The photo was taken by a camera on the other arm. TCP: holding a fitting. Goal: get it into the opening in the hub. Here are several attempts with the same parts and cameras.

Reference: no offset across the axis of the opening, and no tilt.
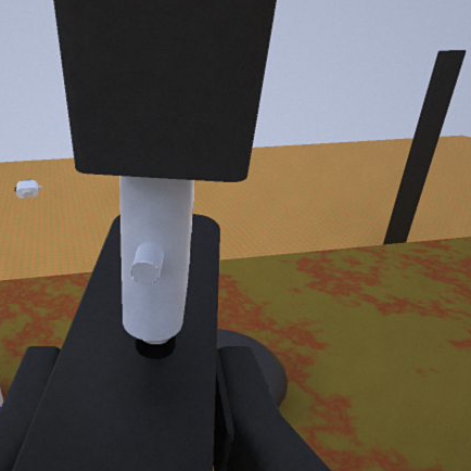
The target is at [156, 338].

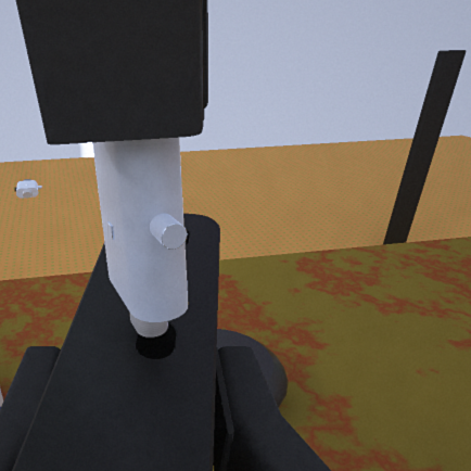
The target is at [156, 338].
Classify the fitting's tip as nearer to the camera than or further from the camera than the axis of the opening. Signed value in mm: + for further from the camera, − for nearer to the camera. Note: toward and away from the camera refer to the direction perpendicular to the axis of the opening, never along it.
+1
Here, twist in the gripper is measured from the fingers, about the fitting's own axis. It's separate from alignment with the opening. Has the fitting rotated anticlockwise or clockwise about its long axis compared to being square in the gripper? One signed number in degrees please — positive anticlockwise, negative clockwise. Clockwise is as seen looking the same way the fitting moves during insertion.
+28
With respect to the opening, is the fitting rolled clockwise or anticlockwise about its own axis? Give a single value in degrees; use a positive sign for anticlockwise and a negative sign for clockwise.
+28
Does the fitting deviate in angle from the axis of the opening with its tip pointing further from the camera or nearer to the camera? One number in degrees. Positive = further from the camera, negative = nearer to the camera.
-8
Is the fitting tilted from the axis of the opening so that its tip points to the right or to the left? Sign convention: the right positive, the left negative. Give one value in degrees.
+5
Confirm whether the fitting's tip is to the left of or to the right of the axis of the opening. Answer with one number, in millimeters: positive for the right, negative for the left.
-1
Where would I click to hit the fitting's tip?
[149, 323]
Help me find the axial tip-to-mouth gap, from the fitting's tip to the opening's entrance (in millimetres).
3 mm

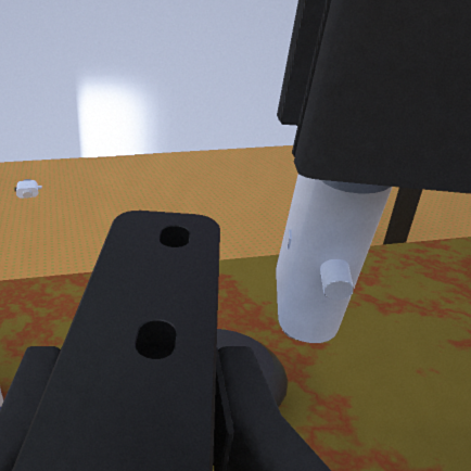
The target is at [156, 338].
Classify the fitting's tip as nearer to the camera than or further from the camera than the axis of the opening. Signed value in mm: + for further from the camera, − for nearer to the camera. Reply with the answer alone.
+10
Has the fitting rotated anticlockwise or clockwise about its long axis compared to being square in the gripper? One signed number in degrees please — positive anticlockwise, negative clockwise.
0
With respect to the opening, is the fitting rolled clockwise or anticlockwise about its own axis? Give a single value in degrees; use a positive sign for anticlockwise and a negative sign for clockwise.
-2
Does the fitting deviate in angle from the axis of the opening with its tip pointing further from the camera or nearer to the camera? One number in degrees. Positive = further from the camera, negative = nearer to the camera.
+6
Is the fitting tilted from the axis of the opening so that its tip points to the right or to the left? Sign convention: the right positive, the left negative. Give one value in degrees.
+1
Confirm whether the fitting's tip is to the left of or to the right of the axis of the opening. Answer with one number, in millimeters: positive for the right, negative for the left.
+25
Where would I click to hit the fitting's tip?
[296, 322]
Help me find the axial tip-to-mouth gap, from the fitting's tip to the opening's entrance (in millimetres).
1 mm

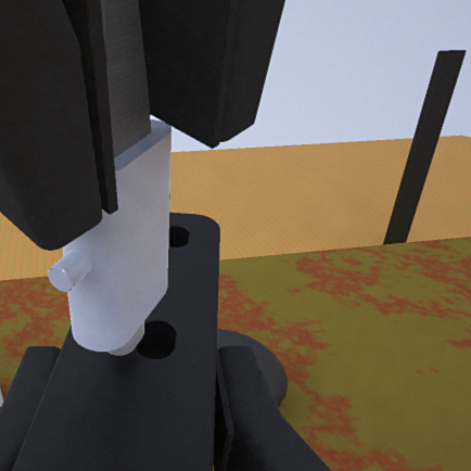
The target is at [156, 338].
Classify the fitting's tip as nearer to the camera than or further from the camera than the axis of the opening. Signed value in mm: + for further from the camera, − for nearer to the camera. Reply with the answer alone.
-3
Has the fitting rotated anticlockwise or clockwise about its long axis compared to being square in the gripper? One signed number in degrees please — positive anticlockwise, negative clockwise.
+21
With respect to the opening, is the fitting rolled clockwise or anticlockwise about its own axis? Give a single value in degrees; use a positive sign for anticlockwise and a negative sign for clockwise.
-19
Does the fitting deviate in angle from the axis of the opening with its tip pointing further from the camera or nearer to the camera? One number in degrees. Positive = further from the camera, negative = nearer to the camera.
0
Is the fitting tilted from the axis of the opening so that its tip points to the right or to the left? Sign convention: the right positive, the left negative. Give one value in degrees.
0
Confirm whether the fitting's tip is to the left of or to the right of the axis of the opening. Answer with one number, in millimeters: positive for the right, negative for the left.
-6
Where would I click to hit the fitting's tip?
[123, 338]
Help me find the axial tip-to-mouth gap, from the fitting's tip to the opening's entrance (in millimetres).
3 mm

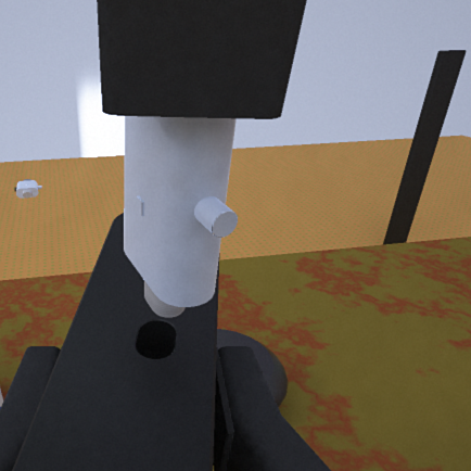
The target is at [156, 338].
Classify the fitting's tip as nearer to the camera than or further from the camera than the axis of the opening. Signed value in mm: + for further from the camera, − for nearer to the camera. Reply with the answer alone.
+1
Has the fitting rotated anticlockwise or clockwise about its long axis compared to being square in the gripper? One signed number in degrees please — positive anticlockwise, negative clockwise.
+26
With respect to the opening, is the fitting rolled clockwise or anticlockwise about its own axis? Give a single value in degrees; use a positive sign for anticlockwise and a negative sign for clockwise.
+32
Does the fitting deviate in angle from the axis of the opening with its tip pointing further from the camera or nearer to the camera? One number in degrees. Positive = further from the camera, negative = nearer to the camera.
-1
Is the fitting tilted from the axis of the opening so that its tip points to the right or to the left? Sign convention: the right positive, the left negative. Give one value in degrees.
-1
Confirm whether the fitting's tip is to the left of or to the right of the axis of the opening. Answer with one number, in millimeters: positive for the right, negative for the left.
+1
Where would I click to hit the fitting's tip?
[164, 302]
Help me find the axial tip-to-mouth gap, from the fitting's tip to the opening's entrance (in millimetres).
8 mm

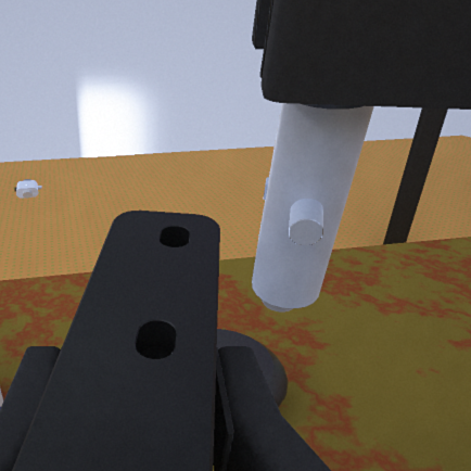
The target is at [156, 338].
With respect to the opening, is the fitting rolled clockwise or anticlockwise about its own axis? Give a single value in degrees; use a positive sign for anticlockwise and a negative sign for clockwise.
-7
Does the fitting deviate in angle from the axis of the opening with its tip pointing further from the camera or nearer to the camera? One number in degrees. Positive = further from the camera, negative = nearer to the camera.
+5
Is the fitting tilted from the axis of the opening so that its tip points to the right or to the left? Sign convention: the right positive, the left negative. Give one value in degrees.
+2
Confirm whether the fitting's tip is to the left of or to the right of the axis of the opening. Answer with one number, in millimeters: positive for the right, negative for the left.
+20
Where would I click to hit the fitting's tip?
[279, 294]
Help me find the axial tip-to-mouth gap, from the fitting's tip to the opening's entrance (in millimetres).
11 mm

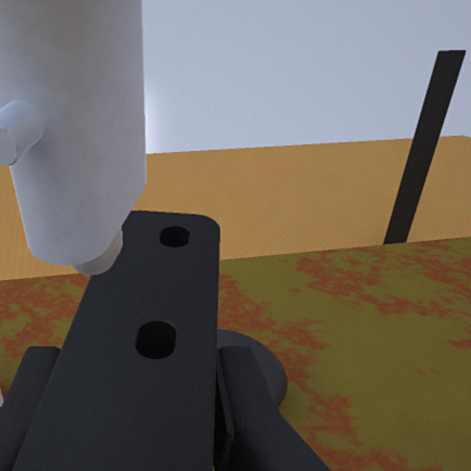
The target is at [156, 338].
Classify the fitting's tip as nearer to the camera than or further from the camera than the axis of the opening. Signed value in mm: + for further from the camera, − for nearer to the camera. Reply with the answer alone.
-9
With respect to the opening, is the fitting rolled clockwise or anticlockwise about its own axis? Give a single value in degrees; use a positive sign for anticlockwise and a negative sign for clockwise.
-10
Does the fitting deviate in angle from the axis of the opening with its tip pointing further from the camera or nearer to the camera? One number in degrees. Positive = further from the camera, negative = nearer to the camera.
+6
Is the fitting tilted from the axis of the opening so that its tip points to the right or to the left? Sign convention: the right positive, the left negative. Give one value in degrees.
+1
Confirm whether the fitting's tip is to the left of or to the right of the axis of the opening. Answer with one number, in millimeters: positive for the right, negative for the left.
-9
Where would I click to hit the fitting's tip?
[96, 254]
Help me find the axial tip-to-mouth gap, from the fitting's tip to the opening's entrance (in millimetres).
25 mm

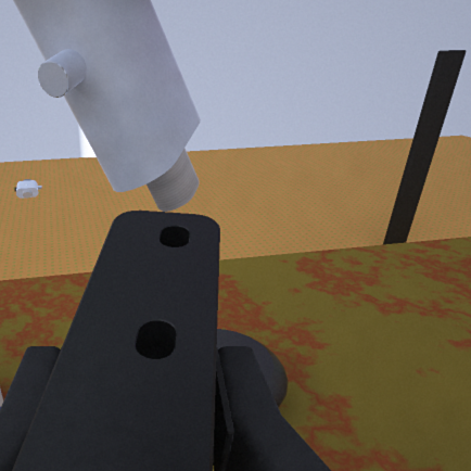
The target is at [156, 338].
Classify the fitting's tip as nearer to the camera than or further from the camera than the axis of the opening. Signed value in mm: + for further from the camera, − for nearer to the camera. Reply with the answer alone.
+3
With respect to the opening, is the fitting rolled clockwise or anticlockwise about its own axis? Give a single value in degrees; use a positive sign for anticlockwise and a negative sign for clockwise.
-12
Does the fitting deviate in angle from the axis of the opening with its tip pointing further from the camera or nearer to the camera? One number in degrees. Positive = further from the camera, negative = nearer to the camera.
-3
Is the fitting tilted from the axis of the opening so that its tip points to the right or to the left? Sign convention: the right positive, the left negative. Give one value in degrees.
+26
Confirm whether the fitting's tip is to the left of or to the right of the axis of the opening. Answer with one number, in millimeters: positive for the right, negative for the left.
+3
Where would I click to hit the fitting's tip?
[179, 195]
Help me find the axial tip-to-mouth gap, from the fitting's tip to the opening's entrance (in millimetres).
27 mm
